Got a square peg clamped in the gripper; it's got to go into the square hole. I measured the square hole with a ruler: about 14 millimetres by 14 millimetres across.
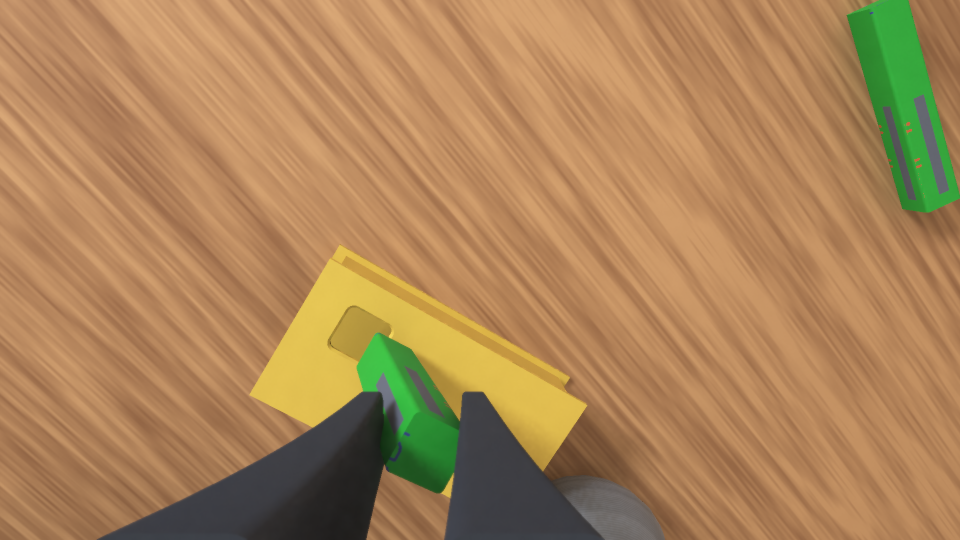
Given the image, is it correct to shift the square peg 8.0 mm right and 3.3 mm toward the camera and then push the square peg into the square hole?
No. That move goes the wrong way. Tilt the square peg's rear end 8.4 deg left and 6.7 deg away from the camera, pivoting on its tip. Move the square peg 8.0 mm left and 3.3 mm toward the camera. Then guide it straight in.
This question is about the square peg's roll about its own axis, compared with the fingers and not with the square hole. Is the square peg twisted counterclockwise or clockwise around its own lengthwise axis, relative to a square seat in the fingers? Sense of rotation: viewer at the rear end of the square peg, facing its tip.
clockwise
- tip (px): (384, 359)
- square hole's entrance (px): (360, 337)
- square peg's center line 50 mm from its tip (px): (413, 419)
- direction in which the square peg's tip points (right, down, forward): [-0.26, -0.12, 0.96]
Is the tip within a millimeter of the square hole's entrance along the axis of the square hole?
no
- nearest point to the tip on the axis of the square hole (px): (358, 343)
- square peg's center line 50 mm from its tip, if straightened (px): (372, 440)
